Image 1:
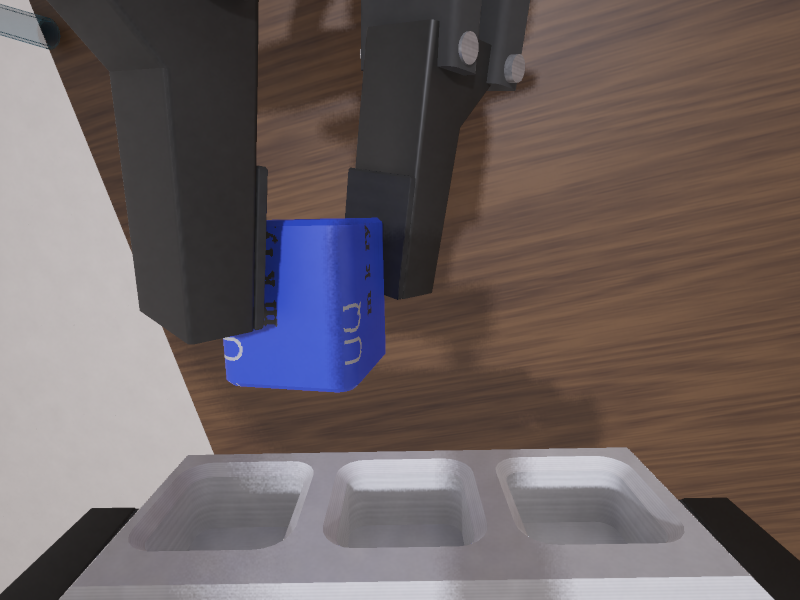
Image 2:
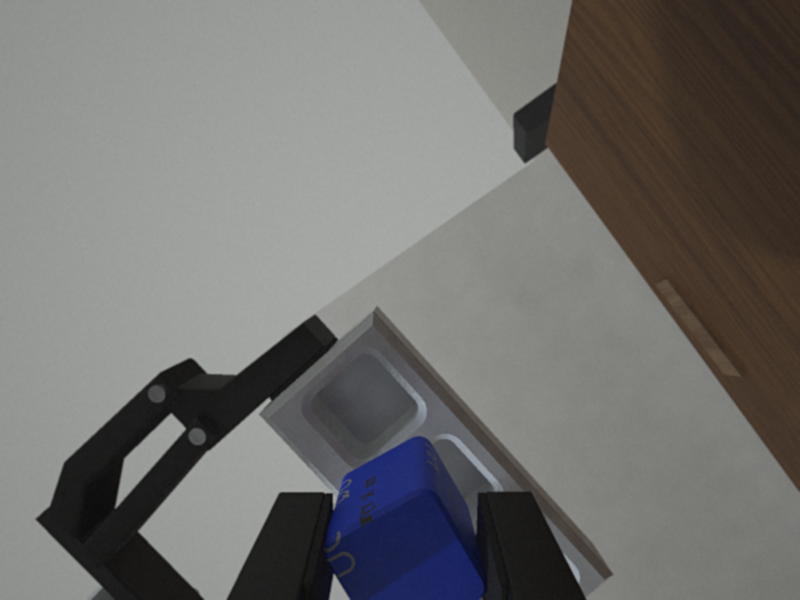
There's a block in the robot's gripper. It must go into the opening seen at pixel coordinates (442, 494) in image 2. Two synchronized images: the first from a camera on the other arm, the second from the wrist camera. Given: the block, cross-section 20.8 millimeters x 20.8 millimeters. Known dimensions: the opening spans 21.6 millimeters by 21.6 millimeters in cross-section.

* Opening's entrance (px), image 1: (404, 496)
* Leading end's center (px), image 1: (312, 368)
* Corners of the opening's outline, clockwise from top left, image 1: (348, 465), (460, 463), (477, 537), (332, 539)
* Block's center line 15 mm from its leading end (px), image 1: (307, 277)
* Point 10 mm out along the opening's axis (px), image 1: (403, 442)
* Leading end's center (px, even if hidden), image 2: (405, 496)
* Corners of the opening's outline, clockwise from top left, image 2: (382, 491), (446, 436), (502, 497), (438, 551)
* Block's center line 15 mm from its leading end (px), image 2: (405, 537)
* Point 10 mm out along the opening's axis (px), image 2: (445, 514)
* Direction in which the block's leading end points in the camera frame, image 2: [0.01, -0.08, 1.00]
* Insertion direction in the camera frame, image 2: [0.01, -0.08, 1.00]
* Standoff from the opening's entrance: 0.0231 m
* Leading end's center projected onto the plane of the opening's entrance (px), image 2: (404, 452)
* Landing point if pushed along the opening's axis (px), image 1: (319, 497)
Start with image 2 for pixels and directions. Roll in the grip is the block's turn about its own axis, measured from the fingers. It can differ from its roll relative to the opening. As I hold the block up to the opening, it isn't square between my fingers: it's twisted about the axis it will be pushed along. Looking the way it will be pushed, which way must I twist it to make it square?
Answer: Clockwise
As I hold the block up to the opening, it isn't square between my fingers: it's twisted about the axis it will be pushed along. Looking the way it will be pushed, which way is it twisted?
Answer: Counterclockwise
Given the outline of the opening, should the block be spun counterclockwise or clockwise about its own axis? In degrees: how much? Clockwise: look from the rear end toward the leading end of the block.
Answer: 12° counterclockwise
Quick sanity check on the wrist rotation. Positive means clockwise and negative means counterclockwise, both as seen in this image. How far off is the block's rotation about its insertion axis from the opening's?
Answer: 12°
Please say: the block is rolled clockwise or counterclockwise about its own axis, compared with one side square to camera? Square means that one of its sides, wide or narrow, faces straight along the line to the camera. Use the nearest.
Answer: Counterclockwise
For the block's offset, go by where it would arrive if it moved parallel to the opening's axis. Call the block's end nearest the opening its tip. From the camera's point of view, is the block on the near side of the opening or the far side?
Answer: The near side.
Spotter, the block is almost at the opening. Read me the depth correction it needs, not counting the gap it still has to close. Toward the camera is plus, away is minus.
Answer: -11.9 mm
